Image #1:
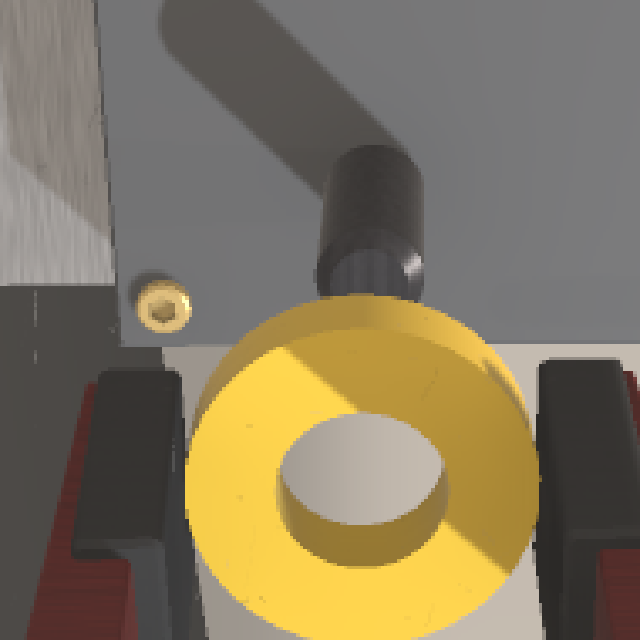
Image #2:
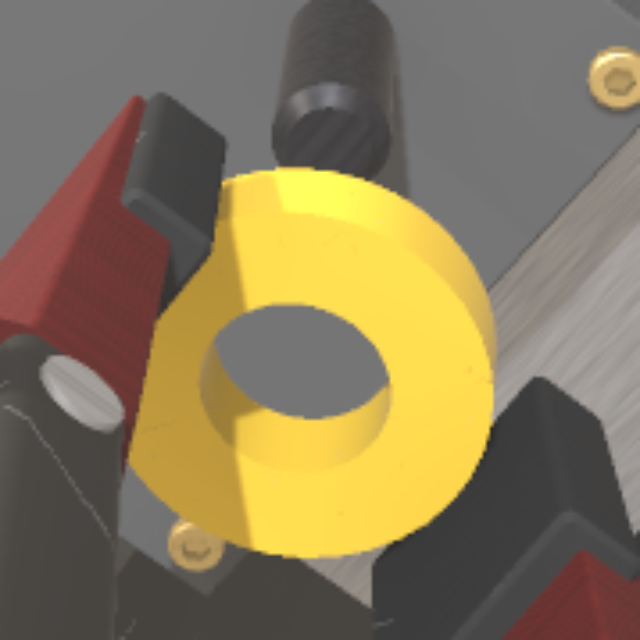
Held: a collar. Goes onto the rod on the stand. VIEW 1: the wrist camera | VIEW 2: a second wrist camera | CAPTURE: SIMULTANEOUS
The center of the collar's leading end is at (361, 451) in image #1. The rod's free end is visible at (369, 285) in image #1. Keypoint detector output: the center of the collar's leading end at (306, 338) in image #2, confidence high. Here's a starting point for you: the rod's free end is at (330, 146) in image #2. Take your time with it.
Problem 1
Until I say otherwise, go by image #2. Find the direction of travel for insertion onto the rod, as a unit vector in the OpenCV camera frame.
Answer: [0.07, -0.29, 0.96]
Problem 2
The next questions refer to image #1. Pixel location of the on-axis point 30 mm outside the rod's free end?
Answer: (361, 438)
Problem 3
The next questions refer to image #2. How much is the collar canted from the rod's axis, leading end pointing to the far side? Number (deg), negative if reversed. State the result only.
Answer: -1.0
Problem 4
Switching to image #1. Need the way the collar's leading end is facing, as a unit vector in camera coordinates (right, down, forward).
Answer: [0.02, -0.34, 0.94]
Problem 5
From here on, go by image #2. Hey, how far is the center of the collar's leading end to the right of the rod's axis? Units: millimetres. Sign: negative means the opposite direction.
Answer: -0.3
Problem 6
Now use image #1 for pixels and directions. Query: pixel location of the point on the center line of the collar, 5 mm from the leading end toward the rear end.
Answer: (361, 479)
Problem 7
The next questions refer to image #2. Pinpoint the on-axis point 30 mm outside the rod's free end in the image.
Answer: (311, 317)
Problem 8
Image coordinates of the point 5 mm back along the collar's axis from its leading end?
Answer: (298, 374)
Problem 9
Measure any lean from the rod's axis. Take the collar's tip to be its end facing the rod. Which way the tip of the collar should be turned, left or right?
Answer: It should be turned to the left.
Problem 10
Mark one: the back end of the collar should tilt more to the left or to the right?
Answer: right
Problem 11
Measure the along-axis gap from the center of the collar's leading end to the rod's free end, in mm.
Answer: 32.8 mm
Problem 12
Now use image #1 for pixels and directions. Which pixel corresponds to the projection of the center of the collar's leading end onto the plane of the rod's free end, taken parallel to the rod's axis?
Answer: (370, 281)
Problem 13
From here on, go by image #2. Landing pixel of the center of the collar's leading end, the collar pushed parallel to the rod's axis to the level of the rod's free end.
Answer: (326, 148)
